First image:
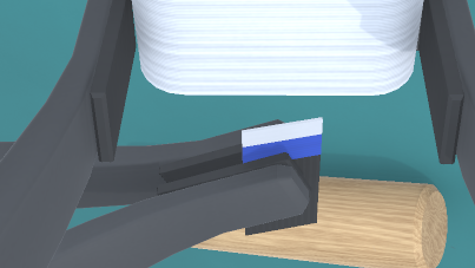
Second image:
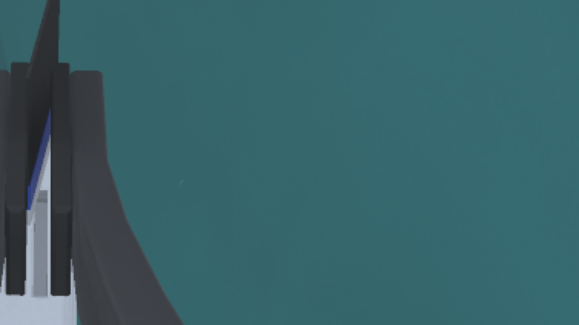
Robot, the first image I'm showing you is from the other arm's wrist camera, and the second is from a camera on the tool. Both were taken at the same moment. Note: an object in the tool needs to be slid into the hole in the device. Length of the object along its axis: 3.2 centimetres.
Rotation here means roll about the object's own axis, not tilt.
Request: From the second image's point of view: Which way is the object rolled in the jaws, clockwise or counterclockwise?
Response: Clockwise

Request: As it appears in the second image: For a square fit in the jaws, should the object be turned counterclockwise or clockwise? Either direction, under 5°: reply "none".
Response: Counterclockwise

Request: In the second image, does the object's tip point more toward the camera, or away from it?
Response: Away

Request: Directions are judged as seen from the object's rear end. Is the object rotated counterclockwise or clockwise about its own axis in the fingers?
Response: Clockwise
